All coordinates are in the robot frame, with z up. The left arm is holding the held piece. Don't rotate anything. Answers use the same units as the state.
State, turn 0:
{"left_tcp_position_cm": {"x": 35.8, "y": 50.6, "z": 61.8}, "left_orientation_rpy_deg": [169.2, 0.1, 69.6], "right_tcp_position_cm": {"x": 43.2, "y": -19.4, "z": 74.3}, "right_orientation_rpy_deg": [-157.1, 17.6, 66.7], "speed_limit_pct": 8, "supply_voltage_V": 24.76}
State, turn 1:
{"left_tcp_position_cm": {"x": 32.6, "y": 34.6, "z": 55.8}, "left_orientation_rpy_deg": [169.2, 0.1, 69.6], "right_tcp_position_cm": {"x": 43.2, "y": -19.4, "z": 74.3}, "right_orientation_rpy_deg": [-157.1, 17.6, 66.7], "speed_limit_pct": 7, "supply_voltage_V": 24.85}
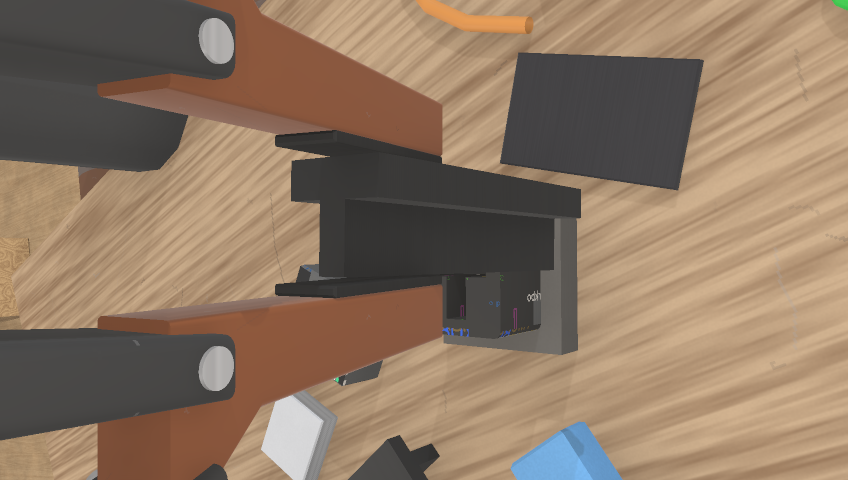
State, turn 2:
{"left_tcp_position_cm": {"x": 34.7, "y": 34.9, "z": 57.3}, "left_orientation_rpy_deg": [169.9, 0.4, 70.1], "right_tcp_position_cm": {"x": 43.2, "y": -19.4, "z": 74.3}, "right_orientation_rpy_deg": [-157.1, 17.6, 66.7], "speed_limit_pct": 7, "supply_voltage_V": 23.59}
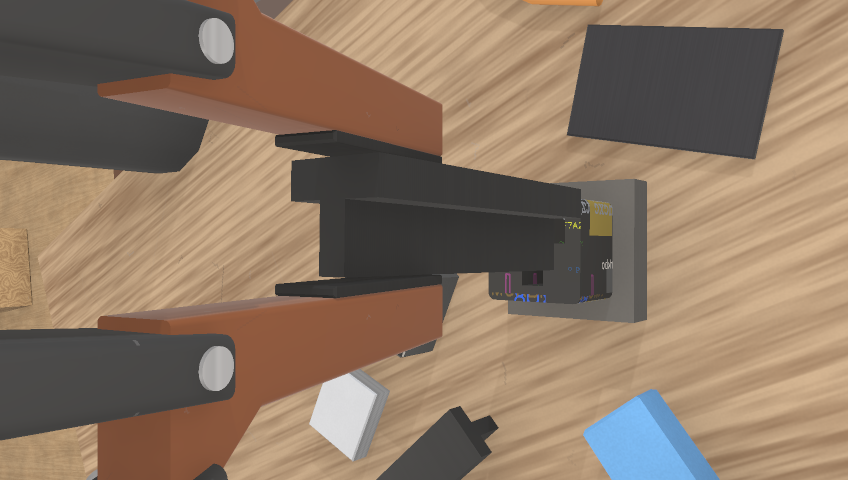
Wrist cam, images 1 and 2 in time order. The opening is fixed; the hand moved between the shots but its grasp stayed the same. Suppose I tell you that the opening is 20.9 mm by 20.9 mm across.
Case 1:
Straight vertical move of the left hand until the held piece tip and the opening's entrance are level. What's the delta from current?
{"x": 0.0, "y": 0.0, "z": -3.0}
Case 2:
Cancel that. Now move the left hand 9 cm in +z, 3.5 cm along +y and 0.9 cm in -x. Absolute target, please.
{"x": 33.8, "y": 38.4, "z": 66.3}
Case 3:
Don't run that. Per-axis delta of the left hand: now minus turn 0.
{"x": -1.1, "y": -15.7, "z": -4.5}
